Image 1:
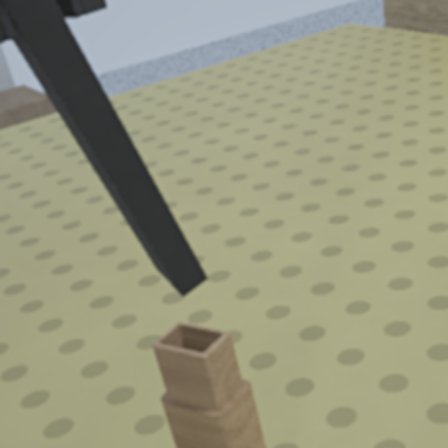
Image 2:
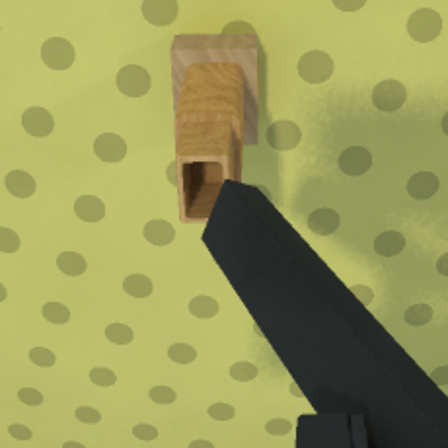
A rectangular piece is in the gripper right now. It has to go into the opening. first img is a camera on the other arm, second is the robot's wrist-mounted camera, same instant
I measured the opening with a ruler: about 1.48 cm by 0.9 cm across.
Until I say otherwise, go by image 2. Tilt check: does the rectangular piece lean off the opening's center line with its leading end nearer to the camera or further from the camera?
further

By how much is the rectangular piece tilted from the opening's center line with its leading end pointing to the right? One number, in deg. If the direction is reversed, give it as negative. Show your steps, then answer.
Leading end at (228,212)
50 mm back along its center line: (343,361)
If it were straight, that would be at (217,404)
The difference has a component of 121.6 px to the right
At about 7.2 px/mm, that's 121.6 / 7.2 = 16.9 mm
Its tail end leans asin(16.9 / 50) = 20° that way, so its leading end points to the left
Answer: -20

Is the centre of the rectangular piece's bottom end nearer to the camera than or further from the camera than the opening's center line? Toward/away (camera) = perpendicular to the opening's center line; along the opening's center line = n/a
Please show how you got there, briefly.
Image 2: leading end at (228,212), opening at (203,190)
Image 1: leading end at (182,274), opening at (191,338)
Let g be the gap along the axis, d the offset away from image 2's camera, and s the offset to the right in image 2
s ≈ 5.6 mm
In image 2 it looks 3.5 mm out along the axis: 0.52 g + 0.85 d - 0.03 s = 3.5
In image 1 it looks 14.8 mm out along the axis: 0.85 g + 0.42 d - 0.32 s = 14.8
Solving: g = 24.9 mm, d = -10.9 mm
Answer: nearer

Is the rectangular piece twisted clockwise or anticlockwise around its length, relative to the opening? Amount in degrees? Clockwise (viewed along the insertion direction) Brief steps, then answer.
Across its leading end, its midline runs from (216,242) to (241,182)
Matched to the opening, that would run from (230,242) to (227,181)
So it's rolled about 26° clockwise
Answer: 26° clockwise
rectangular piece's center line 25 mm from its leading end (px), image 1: (138,199)
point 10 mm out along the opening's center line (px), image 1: (182,305)
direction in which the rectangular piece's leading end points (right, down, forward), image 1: [0.19, 0.62, 0.77]
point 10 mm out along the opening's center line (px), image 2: (200,214)
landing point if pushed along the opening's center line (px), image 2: (232,151)
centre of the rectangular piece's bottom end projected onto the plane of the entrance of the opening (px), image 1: (205,360)

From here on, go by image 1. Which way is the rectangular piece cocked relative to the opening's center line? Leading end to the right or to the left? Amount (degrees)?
11° right
